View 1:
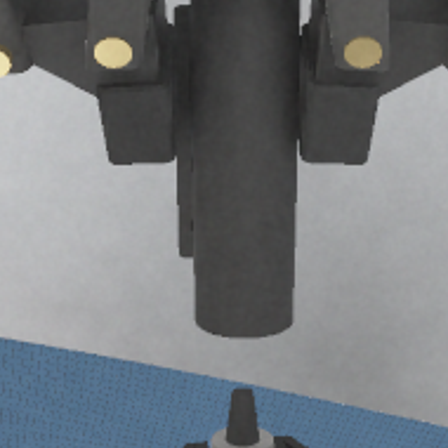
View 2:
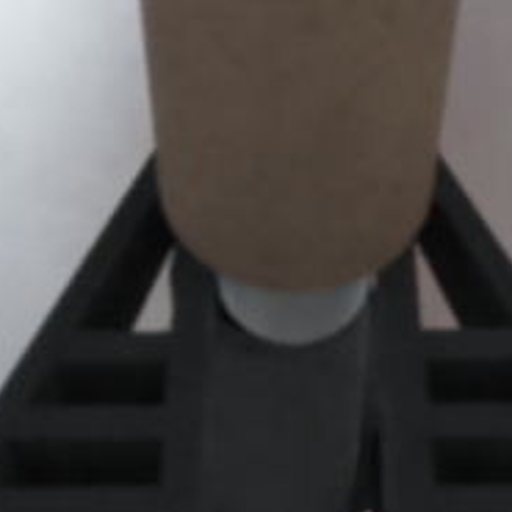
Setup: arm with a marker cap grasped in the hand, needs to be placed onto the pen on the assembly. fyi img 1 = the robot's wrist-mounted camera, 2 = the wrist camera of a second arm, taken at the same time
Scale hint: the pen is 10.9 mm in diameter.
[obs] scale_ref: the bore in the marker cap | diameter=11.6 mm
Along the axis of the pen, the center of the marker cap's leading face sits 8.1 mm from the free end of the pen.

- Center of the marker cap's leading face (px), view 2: x=270, y=269
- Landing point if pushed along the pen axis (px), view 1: x=244, y=369
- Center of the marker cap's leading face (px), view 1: x=244, y=321
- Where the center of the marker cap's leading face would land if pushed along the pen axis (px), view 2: x=269, y=214
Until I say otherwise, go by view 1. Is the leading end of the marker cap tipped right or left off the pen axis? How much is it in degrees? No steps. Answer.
0°
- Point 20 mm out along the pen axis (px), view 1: x=242, y=262
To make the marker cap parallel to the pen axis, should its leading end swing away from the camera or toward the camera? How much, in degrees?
Toward, 3°
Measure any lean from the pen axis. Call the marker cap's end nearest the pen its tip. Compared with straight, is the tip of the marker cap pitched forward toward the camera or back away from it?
The tip is pitched back away from the camera.
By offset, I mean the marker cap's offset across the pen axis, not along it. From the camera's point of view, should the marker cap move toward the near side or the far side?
Toward the near side.
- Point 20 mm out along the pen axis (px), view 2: x=290, y=449
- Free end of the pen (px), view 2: x=292, y=332
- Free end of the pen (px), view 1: x=242, y=391
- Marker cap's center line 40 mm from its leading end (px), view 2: x=272, y=497
